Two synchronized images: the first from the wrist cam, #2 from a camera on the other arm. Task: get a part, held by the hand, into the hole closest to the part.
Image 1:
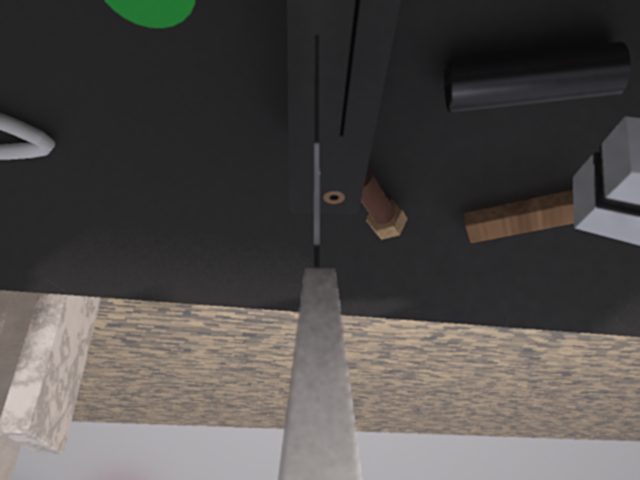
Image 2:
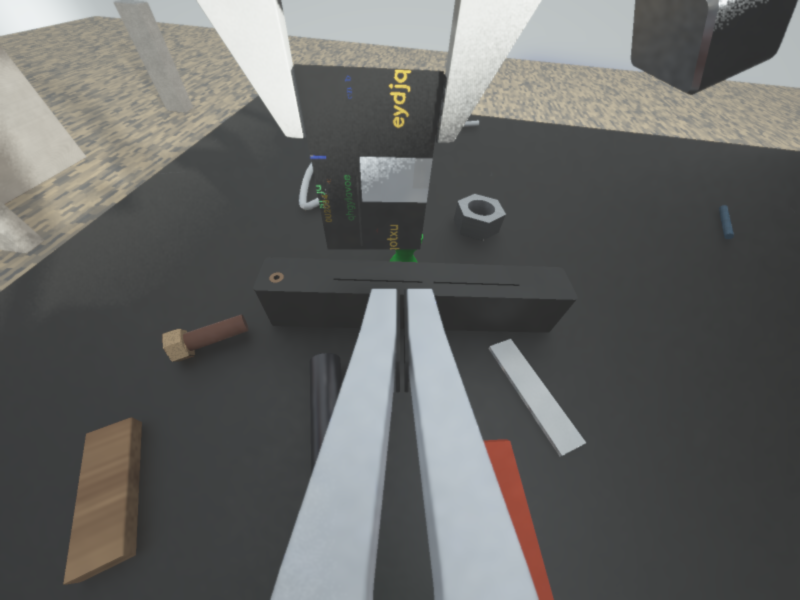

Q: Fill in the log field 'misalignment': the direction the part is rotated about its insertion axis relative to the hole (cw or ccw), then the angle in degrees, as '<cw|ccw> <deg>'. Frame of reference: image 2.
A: ccw 2.7
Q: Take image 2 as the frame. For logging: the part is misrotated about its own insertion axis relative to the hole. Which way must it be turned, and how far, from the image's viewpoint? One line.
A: clockwise 2.7 degrees
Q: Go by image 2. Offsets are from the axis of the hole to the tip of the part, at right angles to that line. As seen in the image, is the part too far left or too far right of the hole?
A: Too far left
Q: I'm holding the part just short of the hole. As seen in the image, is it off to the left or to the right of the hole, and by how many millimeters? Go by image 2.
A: To the left, 2 mm
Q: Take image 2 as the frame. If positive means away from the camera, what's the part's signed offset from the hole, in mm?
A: +9 mm
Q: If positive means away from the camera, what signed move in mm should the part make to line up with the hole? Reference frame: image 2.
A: -9 mm
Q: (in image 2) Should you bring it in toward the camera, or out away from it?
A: In toward the camera
